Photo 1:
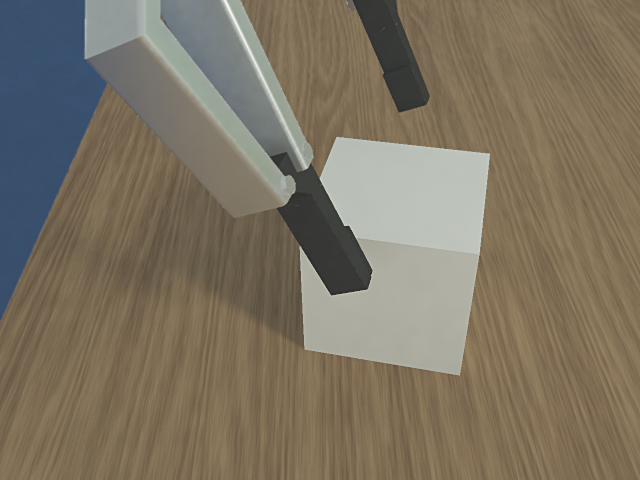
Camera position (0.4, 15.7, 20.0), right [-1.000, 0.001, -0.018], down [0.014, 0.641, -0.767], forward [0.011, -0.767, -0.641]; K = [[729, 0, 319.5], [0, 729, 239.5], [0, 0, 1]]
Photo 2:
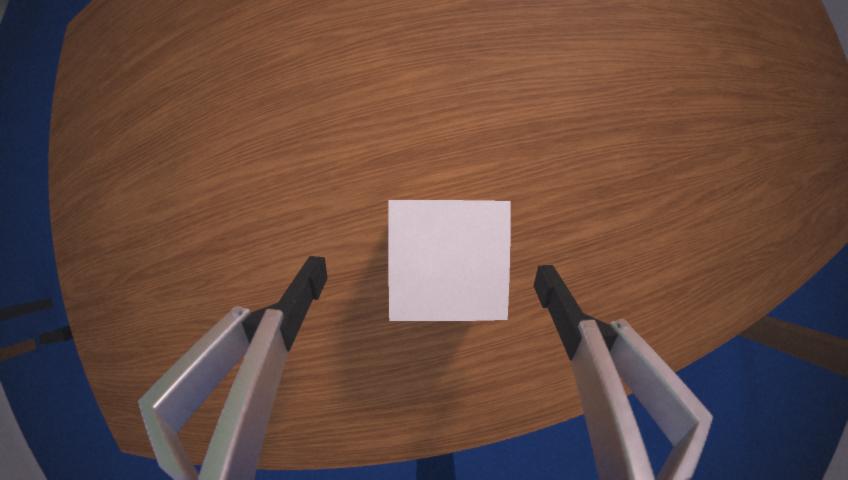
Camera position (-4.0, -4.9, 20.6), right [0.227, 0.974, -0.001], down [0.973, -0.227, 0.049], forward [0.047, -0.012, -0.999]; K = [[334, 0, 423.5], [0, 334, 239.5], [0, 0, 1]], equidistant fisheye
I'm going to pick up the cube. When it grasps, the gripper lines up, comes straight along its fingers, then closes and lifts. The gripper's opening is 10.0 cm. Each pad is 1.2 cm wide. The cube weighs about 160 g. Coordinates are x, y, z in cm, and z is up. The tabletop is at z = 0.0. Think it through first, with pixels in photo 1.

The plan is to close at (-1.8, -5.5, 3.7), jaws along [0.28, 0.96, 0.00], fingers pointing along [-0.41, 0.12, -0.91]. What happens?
Open fingertips: (352, 303) and (412, 139)
Their height above the table: 3.7 cm
Way in: clear.
The fingers overlap it by 2.4 cm from their tips.
Width at the pads: 5.6 cm
Once gripped, the pads press on it head-on.
Weight: about 160 g
Center of mass: (396, 252)
The pads can hold that.
Answer: It's held firmly, and lifts cleanly.
